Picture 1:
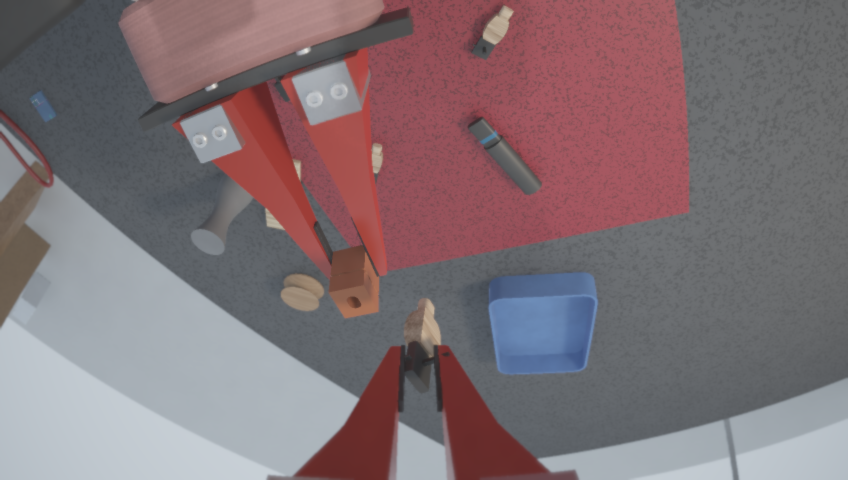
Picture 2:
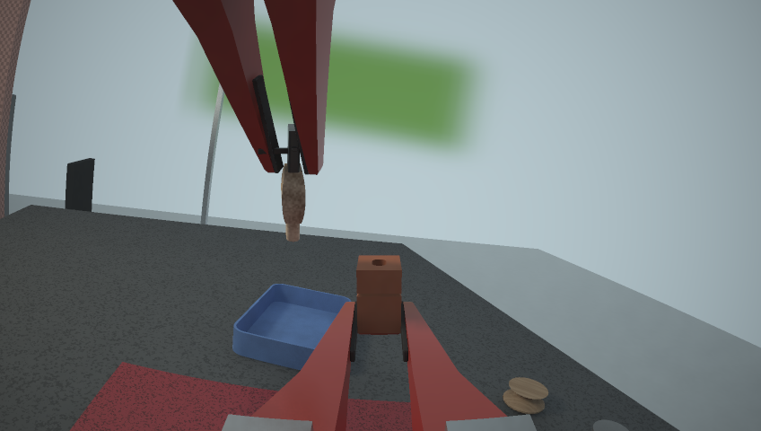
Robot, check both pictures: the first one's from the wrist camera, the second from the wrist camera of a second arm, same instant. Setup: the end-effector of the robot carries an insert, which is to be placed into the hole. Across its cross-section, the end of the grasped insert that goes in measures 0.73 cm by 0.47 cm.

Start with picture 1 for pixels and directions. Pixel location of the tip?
(426,304)
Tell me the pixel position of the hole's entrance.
(353,302)
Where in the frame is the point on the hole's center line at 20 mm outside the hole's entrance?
(351,343)
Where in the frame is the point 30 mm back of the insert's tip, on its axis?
(418,363)
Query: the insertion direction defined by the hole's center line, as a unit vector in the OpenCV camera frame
[-0.05, -0.69, 0.72]
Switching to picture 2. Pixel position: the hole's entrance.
(379,262)
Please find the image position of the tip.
(292,237)
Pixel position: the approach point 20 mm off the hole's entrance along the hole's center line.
(379,205)
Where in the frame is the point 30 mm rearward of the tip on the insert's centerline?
(293,152)
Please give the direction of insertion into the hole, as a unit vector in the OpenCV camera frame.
[0.00, 0.98, 0.19]
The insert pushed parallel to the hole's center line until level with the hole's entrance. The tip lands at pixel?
(294,262)
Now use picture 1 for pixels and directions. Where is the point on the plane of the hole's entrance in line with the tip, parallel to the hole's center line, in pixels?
(425,286)
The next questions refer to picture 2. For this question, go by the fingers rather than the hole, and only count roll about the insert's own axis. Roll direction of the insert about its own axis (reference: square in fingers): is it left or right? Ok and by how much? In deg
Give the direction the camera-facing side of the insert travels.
right, 28.7°
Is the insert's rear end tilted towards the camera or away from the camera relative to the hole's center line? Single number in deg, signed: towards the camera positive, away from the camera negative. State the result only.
13.6
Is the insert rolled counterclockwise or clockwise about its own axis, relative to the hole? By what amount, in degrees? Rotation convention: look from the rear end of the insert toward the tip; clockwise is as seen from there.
counterclockwise, 14.4°
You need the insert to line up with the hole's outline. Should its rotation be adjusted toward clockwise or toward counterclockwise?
It should be adjusted toward clockwise.
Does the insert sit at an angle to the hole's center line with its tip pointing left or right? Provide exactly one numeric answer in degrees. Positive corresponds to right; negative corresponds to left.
-3.4
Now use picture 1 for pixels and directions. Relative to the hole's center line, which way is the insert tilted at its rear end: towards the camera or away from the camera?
towards
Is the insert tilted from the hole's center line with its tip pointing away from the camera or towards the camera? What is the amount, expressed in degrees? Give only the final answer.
away, 11.1°
